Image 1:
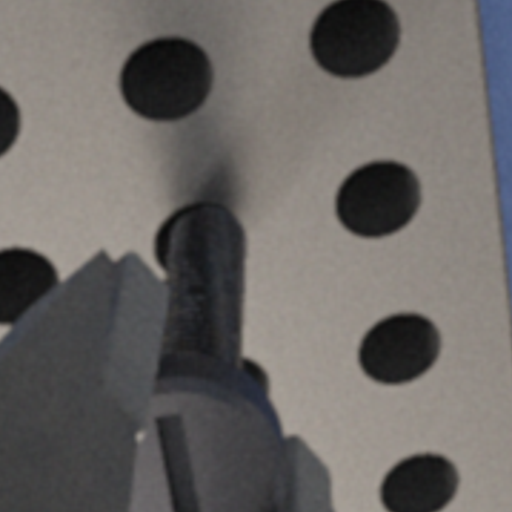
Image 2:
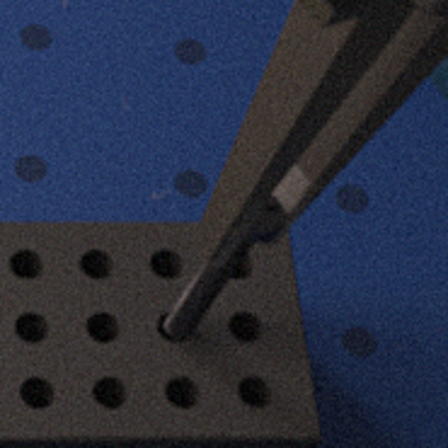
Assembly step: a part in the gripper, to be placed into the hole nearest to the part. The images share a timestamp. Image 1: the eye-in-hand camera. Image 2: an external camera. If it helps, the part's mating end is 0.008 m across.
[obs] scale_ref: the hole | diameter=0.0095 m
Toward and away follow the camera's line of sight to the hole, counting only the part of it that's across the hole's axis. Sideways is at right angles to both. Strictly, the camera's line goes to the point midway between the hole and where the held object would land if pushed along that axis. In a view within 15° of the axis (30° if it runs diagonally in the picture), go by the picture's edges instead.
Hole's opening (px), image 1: (198, 242)
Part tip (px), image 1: (209, 242)
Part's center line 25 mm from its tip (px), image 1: (198, 336)
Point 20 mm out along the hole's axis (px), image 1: (231, 360)
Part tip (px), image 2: (177, 328)
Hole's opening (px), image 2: (174, 327)
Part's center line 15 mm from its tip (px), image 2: (200, 295)
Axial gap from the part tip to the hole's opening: 1.2 mm
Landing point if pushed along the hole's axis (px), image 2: (177, 330)
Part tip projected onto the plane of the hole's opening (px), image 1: (207, 235)
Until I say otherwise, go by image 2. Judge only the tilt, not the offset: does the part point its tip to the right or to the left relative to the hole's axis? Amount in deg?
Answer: 10.8 degrees left
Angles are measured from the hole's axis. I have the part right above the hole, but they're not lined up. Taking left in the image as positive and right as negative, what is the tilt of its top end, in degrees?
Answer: -10.8°
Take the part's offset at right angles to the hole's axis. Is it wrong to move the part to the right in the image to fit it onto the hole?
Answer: Yes
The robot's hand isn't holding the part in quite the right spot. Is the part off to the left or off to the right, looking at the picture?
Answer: It's off to the right.
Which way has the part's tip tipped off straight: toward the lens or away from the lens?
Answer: Toward the lens, by 14.3°.
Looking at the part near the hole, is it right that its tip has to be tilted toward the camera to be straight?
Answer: No
